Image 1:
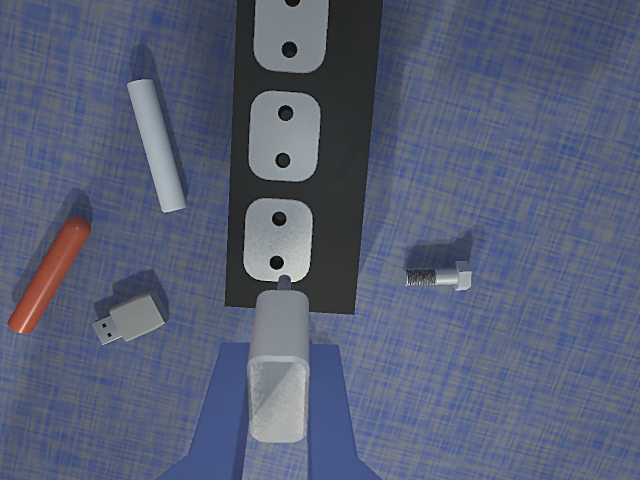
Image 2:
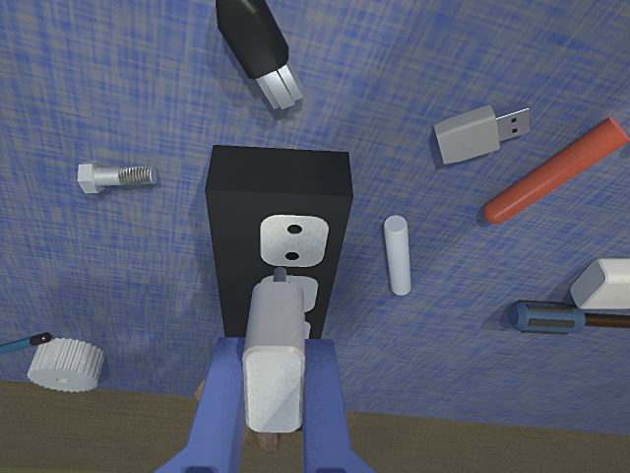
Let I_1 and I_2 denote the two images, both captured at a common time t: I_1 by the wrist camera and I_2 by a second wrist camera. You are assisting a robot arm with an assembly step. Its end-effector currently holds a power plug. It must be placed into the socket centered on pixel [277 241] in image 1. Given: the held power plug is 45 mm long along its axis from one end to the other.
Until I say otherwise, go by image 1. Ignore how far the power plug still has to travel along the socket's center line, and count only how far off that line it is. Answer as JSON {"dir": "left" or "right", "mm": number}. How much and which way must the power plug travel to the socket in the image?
{"dir": "left", "mm": 4.3}

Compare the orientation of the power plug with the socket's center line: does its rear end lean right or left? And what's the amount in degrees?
0°

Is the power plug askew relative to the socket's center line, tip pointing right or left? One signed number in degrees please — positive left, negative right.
0

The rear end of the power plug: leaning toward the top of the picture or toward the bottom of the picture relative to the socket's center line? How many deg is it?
down, 20°

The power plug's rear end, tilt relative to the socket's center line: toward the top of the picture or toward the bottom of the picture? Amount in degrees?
down, 20°

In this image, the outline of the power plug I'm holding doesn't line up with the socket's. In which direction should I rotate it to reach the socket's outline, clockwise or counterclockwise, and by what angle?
Clockwise, 2°.

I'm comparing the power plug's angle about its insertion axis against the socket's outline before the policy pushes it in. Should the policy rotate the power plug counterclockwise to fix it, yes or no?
No.

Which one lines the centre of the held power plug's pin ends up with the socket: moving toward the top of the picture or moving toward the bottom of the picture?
up

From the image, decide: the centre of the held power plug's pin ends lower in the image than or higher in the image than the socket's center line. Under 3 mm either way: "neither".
lower
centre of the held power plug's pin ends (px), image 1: [284, 300]
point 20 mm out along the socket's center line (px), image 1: [274, 250]
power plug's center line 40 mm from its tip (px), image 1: [279, 389]
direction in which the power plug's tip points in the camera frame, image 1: [0.00, -0.51, 0.86]
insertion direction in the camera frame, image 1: [0.00, -0.17, 0.99]
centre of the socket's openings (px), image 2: [293, 243]
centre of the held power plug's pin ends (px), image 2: [280, 292]
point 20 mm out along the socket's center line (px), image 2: [292, 282]
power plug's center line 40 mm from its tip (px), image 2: [274, 379]
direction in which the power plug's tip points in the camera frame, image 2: [0.00, -0.51, 0.86]
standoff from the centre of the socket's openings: 34.5 mm
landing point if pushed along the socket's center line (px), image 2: [282, 220]
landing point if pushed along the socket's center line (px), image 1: [288, 275]

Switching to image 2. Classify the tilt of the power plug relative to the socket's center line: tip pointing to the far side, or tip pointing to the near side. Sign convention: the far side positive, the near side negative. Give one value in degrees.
20

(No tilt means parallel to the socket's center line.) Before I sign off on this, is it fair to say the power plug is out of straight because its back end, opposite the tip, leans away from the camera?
No
